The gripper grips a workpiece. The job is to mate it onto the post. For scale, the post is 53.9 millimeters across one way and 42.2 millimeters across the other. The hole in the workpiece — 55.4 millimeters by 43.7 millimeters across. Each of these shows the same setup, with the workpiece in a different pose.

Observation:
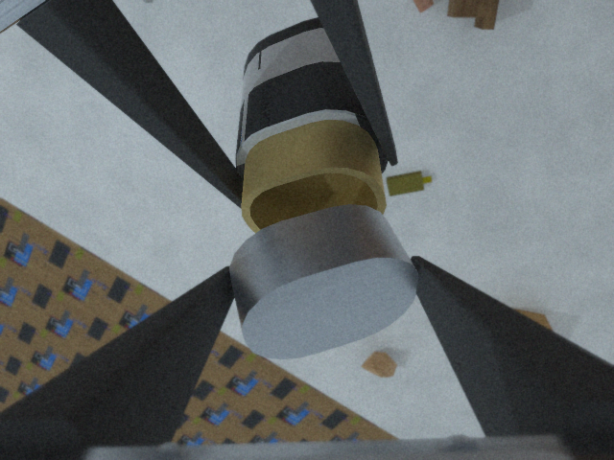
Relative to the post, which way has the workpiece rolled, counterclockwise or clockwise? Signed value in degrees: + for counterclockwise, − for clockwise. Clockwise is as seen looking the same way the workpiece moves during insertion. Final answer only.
-18
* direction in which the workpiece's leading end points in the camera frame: [-0.27, -0.69, 0.67]

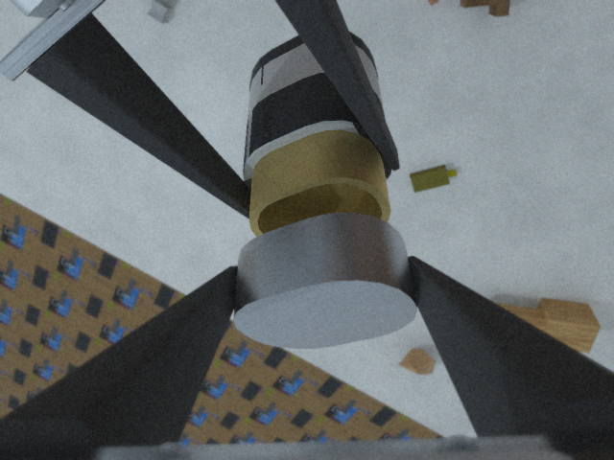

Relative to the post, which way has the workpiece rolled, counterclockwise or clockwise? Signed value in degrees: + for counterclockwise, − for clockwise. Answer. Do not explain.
0
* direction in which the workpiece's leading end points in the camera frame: [-0.01, -0.82, 0.57]

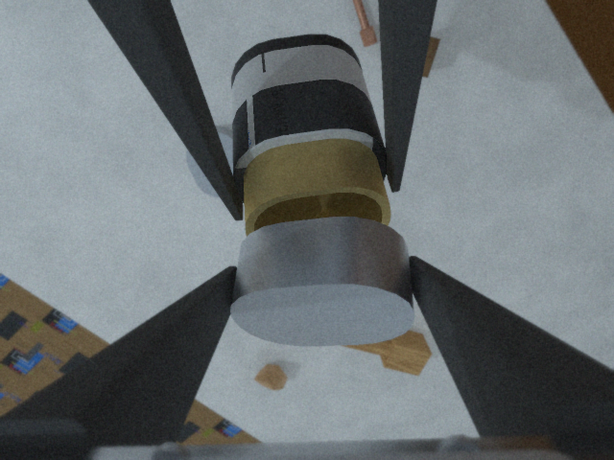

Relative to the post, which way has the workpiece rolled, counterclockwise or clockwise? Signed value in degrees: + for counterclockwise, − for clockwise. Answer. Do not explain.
10
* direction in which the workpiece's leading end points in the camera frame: [0.06, -0.81, 0.58]

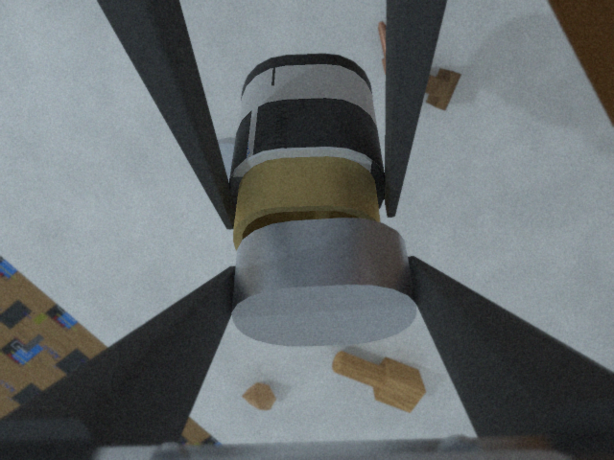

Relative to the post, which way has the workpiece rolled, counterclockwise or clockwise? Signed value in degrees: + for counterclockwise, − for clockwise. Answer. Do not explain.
2
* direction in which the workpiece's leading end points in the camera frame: [-0.01, -0.81, 0.58]

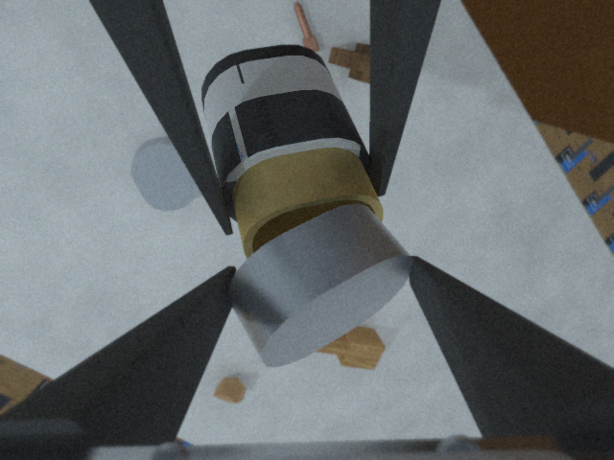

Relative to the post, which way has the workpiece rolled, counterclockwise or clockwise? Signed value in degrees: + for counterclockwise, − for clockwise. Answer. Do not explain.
0
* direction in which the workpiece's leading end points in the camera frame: [-0.52, -0.70, 0.49]

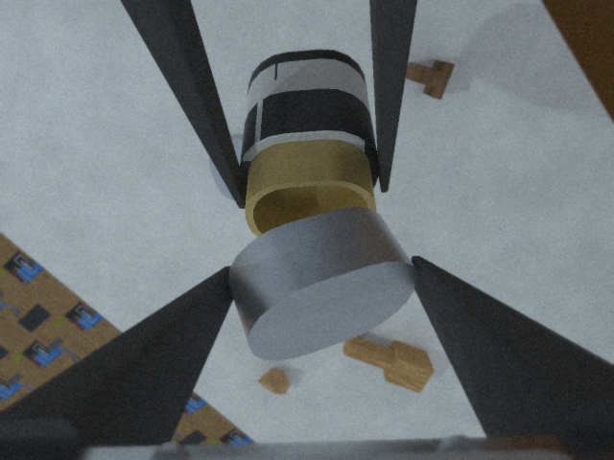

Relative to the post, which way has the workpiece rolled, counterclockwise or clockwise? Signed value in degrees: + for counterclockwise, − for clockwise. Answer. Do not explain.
-7
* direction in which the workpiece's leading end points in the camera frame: [-0.36, -0.72, 0.59]

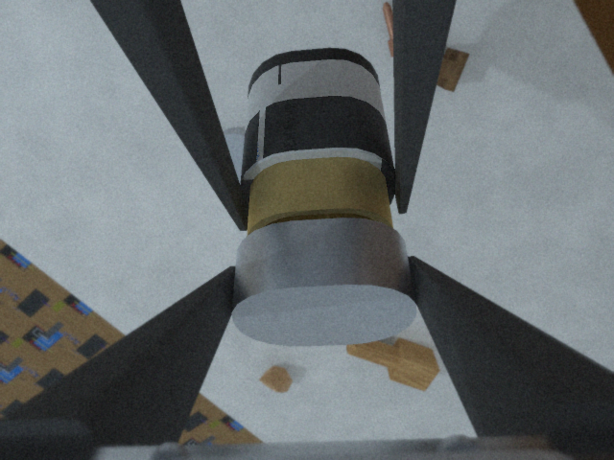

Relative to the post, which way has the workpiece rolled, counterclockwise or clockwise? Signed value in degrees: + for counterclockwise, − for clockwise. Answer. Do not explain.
0
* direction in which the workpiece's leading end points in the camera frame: [-0.01, -0.81, 0.58]

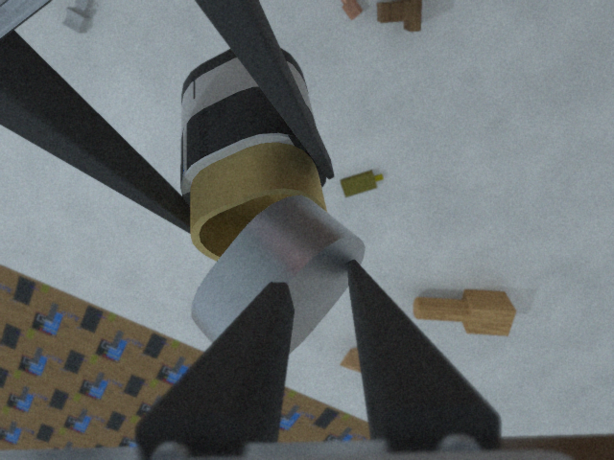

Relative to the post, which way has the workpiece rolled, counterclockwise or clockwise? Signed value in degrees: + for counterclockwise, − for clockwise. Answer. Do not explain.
5
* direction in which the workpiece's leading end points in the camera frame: [-0.68, -0.58, 0.45]
